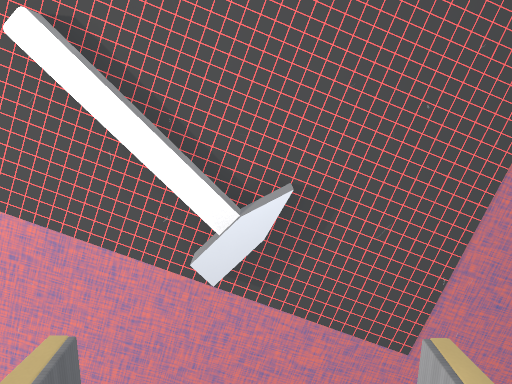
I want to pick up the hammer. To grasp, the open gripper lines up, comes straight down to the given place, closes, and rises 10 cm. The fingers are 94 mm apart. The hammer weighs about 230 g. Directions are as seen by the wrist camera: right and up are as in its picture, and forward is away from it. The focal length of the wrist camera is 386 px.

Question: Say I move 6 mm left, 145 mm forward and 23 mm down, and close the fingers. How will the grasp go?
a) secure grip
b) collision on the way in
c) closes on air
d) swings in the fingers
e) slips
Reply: c

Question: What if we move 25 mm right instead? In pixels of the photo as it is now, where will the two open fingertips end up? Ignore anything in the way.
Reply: (170, 359) and (508, 361)

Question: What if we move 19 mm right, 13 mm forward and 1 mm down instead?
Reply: (158, 346) and (461, 348)
